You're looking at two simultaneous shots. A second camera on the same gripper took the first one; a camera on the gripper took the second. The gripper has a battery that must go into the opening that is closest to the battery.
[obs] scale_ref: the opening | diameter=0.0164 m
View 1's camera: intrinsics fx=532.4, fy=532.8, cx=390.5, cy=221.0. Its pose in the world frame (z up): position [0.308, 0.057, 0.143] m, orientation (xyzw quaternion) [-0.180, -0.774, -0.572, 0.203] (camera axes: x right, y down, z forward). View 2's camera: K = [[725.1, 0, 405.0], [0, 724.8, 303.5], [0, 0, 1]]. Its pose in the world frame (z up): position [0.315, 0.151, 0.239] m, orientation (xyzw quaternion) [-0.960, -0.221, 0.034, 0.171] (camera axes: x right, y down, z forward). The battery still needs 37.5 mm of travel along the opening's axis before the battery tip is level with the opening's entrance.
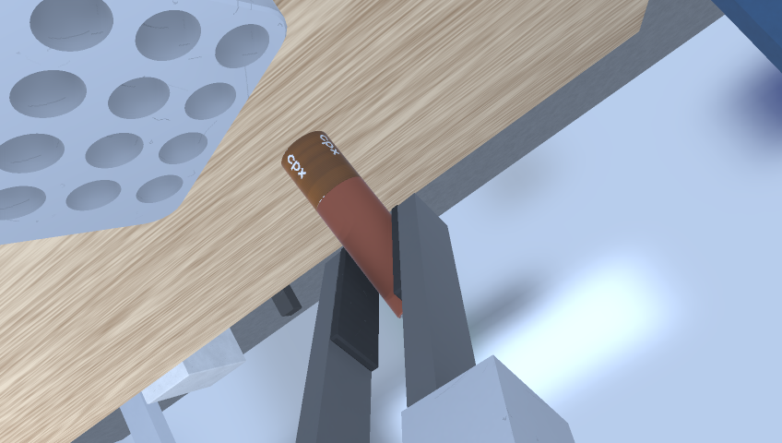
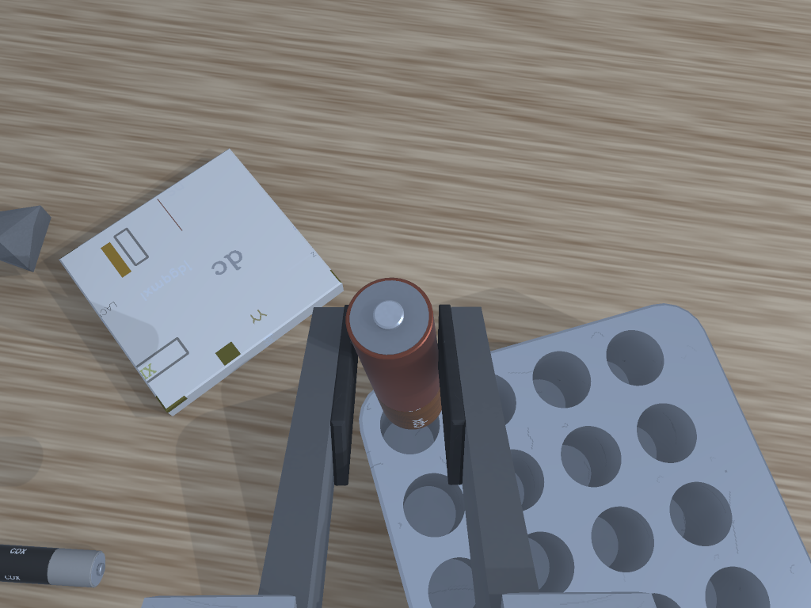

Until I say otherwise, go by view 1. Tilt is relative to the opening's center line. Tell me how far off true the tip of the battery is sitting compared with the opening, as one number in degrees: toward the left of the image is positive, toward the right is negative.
6°
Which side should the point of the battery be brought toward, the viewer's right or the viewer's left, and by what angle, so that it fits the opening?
The viewer's right, 6°
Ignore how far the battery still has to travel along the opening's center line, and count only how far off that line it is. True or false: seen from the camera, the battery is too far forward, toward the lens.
True
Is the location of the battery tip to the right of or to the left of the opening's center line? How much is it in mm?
Left, 0.5 mm
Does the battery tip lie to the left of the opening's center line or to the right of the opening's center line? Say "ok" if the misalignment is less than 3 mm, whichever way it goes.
ok
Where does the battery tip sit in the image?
(303, 149)
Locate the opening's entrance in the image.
(242, 47)
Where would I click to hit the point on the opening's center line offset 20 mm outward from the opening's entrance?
(275, 100)
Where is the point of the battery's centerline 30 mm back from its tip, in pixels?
(372, 236)
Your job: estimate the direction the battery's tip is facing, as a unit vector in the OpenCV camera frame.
[-0.61, -0.75, 0.25]
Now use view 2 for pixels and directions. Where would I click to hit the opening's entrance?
(409, 424)
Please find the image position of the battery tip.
(412, 398)
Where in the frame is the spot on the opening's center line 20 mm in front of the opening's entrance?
(411, 409)
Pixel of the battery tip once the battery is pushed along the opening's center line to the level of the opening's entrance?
(409, 428)
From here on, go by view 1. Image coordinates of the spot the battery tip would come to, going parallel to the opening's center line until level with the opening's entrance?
(239, 45)
